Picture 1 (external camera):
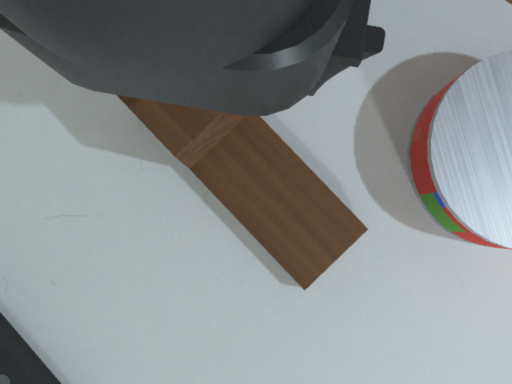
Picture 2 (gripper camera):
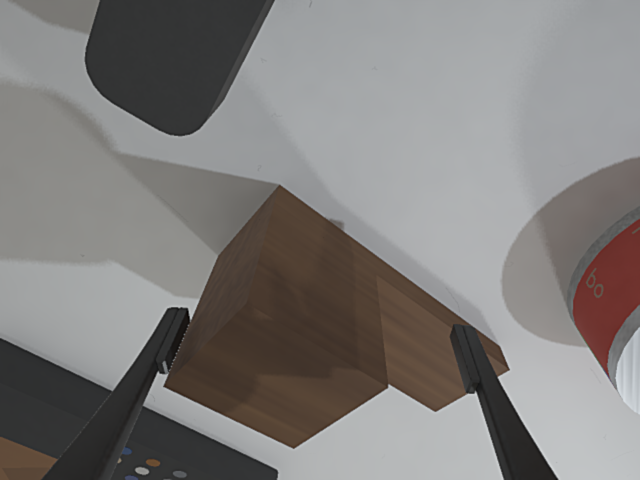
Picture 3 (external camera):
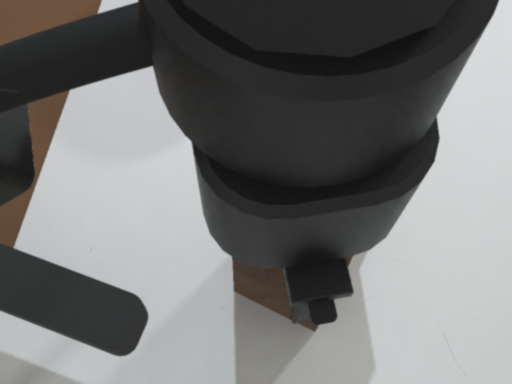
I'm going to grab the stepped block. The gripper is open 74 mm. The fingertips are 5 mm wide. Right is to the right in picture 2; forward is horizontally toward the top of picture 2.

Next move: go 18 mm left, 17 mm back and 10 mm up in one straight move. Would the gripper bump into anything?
No
